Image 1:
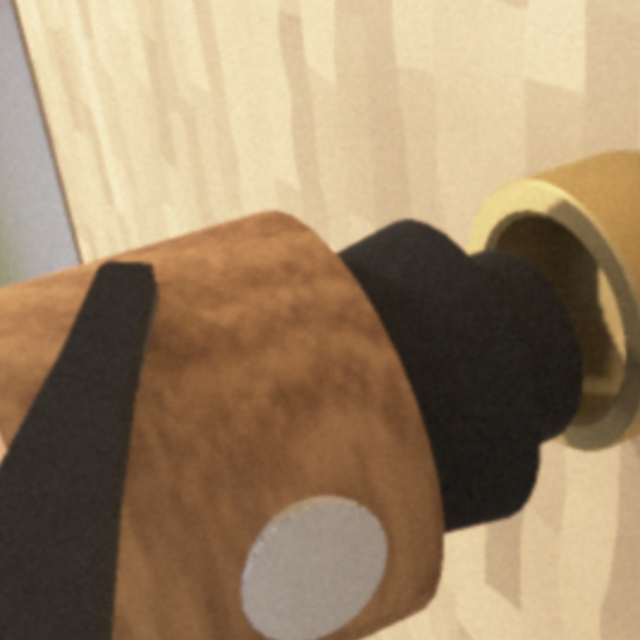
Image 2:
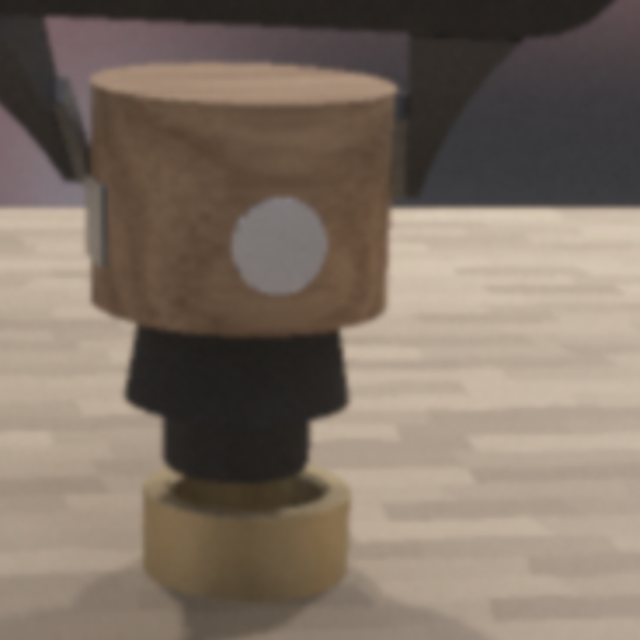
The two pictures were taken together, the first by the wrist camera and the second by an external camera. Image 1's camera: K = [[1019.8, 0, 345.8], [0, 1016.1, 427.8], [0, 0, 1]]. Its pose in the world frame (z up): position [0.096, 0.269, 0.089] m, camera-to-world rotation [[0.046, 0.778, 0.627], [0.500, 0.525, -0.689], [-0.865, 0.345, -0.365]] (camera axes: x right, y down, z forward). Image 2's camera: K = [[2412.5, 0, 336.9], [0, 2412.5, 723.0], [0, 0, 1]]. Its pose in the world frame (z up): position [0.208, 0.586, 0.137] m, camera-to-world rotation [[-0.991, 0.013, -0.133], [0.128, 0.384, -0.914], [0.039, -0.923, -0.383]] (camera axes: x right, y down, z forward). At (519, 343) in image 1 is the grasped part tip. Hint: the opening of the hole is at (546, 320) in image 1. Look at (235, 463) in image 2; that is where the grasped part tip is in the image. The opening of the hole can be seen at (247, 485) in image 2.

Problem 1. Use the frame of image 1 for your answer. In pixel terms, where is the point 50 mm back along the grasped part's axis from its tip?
(151, 486)

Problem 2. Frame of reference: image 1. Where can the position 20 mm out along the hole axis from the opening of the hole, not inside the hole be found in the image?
(414, 371)

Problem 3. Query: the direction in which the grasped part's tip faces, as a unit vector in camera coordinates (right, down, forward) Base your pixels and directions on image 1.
[0.87, -0.34, 0.36]

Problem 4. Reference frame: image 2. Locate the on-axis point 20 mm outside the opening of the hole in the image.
(250, 372)

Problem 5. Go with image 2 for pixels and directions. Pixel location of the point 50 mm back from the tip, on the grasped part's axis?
(241, 170)

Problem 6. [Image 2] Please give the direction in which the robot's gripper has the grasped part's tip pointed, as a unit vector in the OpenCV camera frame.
[-0.04, 0.93, 0.38]

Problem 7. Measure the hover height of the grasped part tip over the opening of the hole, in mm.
3.9 mm

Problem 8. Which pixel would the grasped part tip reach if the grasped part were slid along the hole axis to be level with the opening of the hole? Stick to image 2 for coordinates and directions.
(235, 485)

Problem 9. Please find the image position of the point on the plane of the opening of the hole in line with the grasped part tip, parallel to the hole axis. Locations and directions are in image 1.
(544, 334)

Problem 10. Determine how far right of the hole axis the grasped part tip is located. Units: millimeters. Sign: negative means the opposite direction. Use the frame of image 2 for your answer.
-2.1

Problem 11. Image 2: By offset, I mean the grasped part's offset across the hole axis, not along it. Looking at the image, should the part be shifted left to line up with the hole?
No

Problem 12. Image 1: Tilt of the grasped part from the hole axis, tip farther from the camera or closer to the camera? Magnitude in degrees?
0 degrees

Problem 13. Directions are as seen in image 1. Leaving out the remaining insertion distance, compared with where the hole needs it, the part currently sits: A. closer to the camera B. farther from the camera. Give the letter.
B
